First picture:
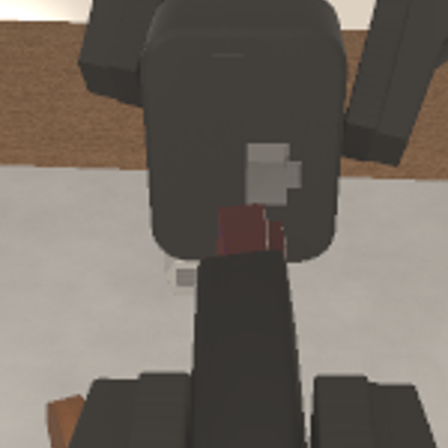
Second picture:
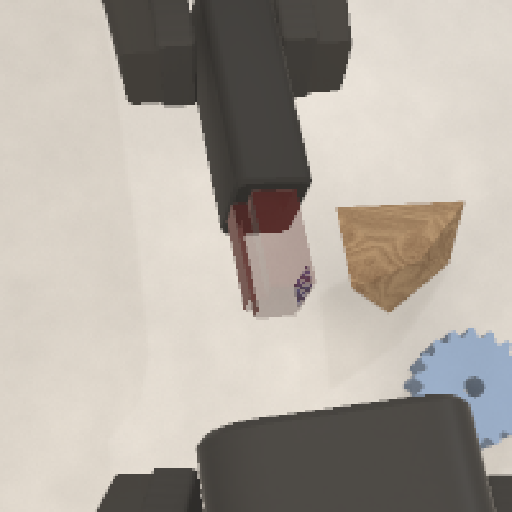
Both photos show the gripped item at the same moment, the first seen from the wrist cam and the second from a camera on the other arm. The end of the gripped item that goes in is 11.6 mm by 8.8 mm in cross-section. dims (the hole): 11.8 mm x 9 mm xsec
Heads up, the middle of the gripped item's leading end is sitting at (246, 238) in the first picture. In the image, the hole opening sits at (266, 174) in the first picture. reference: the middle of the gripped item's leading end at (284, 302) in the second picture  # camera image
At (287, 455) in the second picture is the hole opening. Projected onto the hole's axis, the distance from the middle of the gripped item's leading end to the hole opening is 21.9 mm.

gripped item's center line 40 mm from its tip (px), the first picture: (251, 437)
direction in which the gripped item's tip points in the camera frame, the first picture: [0.01, -0.58, 0.81]
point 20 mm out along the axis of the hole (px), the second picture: (264, 322)
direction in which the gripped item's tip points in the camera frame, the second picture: [0.20, 0.95, -0.23]
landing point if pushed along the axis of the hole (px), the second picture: (310, 449)
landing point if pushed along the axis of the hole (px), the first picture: (248, 164)

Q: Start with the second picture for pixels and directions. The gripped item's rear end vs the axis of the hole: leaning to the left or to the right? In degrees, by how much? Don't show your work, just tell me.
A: left, 1°
